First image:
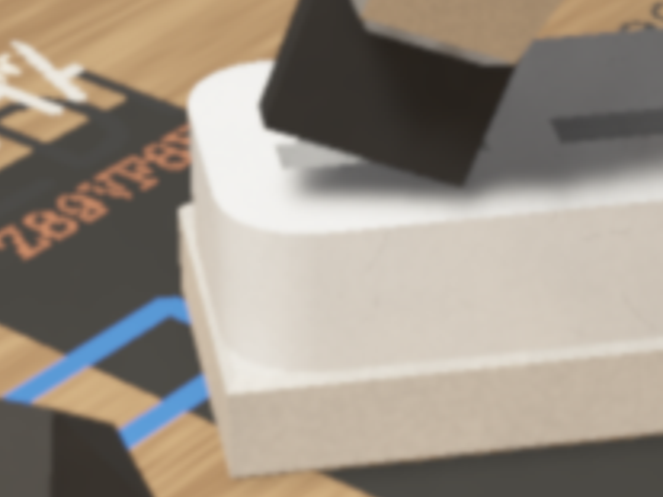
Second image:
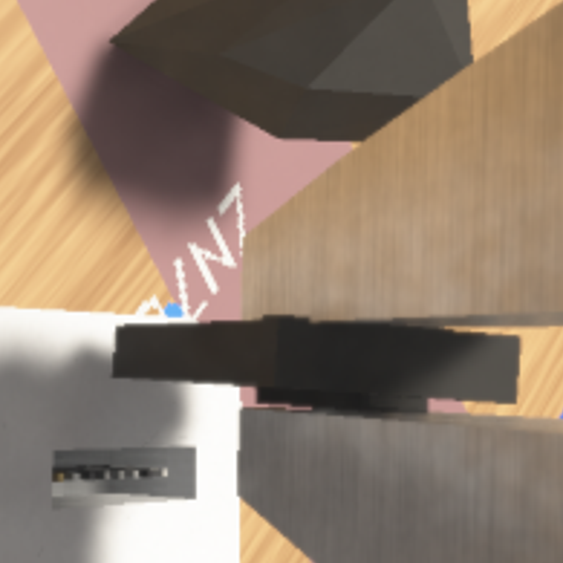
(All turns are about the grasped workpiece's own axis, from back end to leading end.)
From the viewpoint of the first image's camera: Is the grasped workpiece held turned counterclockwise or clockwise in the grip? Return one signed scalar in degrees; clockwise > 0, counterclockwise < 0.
3
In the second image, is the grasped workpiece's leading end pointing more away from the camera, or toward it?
away
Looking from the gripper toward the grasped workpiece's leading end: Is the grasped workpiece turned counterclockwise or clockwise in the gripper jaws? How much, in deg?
3 degrees clockwise
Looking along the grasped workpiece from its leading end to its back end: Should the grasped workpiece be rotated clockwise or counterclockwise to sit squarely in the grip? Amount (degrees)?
3 degrees clockwise
